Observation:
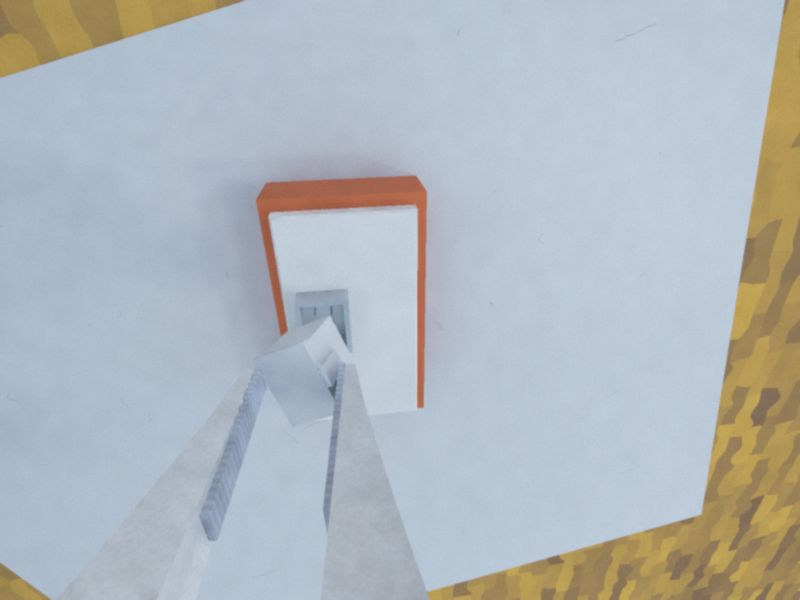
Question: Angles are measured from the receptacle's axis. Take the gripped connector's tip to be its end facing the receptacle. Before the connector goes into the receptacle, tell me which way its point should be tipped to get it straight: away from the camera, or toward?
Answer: Toward
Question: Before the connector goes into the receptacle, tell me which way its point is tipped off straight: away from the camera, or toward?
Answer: Away
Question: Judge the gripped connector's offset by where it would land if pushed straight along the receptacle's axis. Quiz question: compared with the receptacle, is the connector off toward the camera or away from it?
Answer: Toward it
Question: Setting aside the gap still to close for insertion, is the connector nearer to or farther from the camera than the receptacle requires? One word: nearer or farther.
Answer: nearer
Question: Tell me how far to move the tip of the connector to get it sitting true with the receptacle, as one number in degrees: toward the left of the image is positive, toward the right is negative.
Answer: 20°
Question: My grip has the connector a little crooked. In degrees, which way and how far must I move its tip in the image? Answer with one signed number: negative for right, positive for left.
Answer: 20°
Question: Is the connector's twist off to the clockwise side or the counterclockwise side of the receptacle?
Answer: counterclockwise
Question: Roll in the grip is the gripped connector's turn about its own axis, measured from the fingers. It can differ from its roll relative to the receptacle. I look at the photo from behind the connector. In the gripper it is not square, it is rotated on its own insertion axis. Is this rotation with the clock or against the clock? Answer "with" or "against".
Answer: against
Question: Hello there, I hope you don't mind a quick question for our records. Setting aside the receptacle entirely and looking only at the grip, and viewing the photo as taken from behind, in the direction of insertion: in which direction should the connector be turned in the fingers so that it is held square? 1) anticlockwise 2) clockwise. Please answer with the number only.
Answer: 2
